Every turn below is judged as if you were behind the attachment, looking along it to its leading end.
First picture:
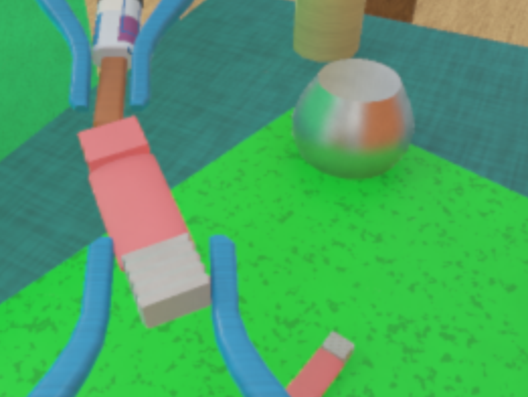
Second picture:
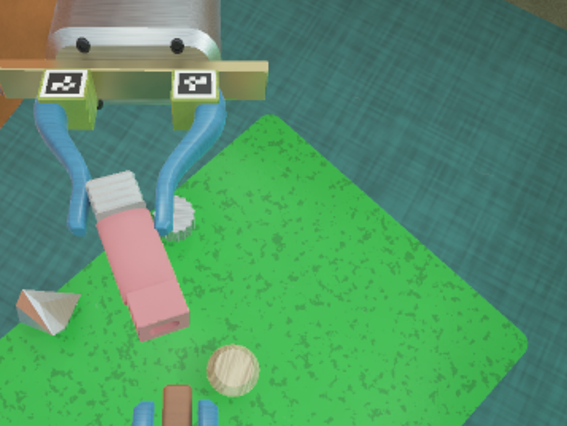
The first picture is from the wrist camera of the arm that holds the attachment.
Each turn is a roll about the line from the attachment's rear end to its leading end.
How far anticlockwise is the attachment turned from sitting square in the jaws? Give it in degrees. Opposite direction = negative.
2
